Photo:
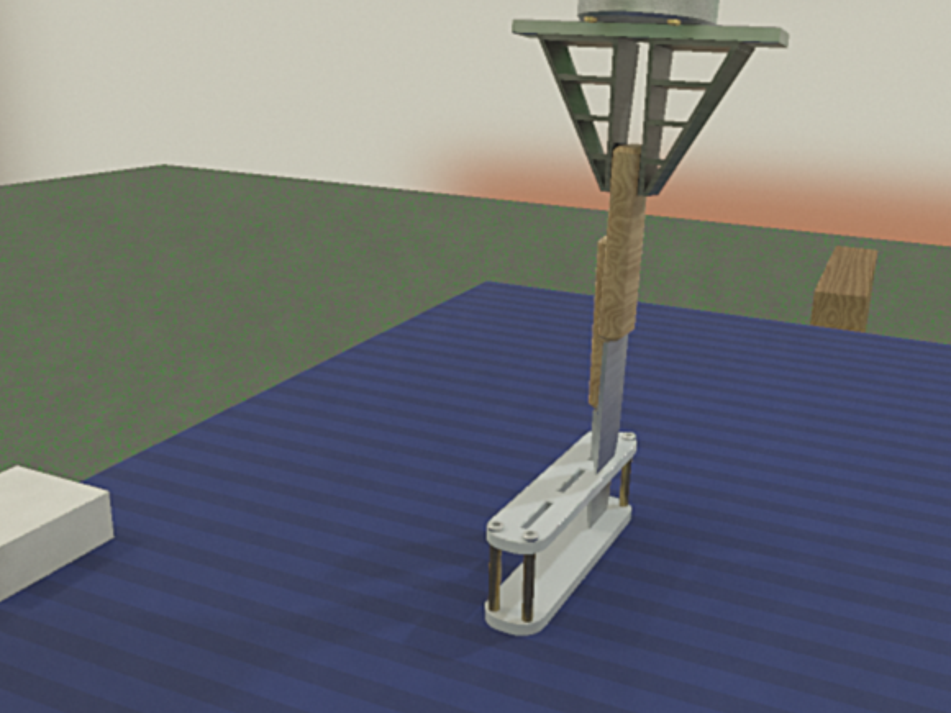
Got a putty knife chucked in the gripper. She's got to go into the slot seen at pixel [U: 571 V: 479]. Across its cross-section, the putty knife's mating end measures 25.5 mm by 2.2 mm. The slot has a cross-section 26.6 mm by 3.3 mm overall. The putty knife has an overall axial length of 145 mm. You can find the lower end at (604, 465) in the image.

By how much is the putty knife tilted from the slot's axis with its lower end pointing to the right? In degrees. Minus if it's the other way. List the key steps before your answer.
Lower end at (604, 465)
50 mm back along its center line: (613, 363)
If it were straight, that would be at (611, 362)
The difference has a component of 2.3 px to the right
At about 2.26 px/mm, that's 2.3 / 2.26 = 1.0 mm
Its top leans asin(1.0 / 50) = 1° that way, so its lower end points to the left
So: -1

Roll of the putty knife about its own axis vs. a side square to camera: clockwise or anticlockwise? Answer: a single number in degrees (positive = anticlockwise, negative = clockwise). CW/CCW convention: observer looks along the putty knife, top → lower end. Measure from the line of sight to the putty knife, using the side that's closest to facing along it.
-19

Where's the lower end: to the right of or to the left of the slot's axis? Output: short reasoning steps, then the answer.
Lower end at (604, 465), slot at (571, 479)
Gap along the axis ≈ 6.3 mm
Pushed straight in, it lands at (604, 477)
Its miss has a component of 31.9 px to the right
Scale that way ≈ 2.17 px/mm
Offset = 31.9 / 2.17 = 14.7 mm
So: right

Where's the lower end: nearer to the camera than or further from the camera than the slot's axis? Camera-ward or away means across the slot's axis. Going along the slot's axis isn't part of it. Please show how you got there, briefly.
Lower end at (604, 465), slot at (571, 479)
Gap along the axis ≈ 6.3 mm
Pushed straight in, it lands at (604, 477)
Its miss has a component of 4.2 px further from the camera
Scale that way ≈ 0.96 px/mm
Offset = 4.2 / 0.96 = 4.4 mm
So: further

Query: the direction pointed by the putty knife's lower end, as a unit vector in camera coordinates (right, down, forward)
[-0.06, 0.95, 0.31]

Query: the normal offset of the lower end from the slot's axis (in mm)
15.3 mm
